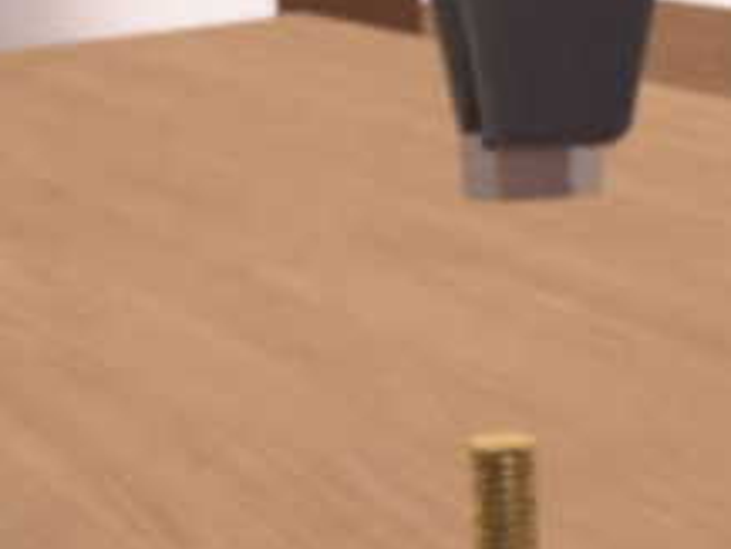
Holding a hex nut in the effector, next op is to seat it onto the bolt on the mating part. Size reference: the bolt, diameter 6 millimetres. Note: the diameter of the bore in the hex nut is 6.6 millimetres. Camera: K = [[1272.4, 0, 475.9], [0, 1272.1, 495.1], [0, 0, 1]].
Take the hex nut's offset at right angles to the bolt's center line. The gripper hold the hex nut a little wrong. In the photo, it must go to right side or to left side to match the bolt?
Left side
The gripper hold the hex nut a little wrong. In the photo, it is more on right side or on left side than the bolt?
Right side
